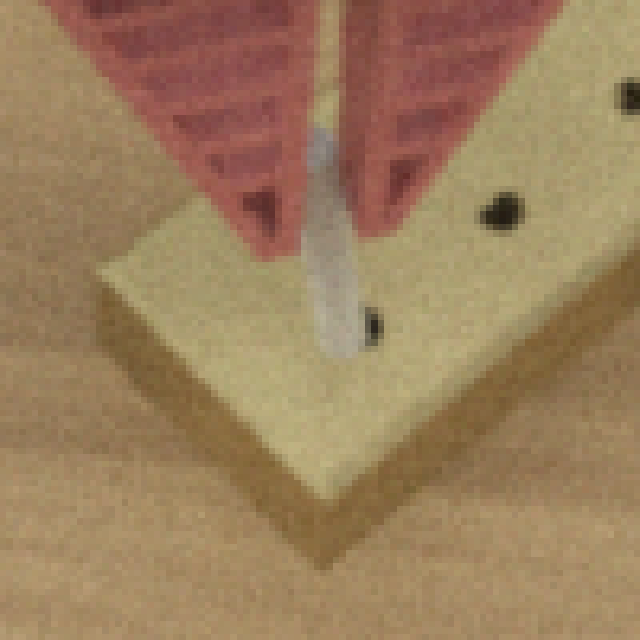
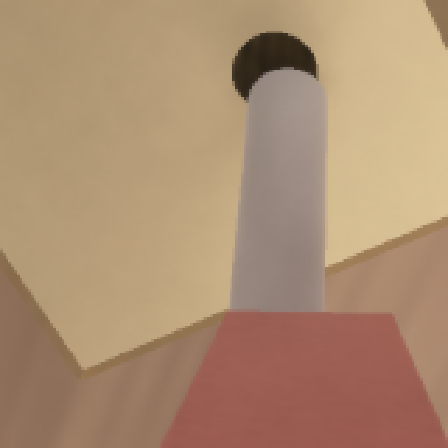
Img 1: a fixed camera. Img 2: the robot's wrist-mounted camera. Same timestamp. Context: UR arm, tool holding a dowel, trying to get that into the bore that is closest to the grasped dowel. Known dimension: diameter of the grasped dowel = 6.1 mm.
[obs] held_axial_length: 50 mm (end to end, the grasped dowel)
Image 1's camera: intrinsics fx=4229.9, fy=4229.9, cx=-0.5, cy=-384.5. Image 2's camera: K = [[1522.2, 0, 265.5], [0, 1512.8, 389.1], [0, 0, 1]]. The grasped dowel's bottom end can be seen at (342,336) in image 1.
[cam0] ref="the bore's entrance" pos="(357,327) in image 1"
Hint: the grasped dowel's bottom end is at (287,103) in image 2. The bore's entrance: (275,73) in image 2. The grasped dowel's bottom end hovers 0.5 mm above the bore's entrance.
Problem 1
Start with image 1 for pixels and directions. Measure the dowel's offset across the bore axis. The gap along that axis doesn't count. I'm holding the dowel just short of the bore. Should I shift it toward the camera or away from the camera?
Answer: I should shift it away from the camera.

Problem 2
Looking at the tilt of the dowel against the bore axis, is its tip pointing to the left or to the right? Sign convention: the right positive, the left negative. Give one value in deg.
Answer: 6

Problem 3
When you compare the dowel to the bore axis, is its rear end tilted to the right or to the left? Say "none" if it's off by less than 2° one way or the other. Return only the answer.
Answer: left

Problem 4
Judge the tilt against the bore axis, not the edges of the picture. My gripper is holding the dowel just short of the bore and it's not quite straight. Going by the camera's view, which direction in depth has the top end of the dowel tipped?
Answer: Toward the camera
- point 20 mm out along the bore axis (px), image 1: (363,251)
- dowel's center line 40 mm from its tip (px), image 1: (316,187)
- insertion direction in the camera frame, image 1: [0.03, 0.60, 0.80]
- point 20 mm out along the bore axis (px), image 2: (265,189)
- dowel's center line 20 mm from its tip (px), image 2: (279,252)
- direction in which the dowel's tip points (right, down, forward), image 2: [0.04, -0.65, 0.76]
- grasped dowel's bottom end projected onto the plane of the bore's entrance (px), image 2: (288,101)
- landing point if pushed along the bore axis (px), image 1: (342,338)

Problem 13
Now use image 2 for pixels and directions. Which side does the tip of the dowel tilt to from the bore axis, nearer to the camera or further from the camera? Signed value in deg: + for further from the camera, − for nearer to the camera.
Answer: -6

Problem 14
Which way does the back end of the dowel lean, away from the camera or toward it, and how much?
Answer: Away from the camera, 6 degrees.
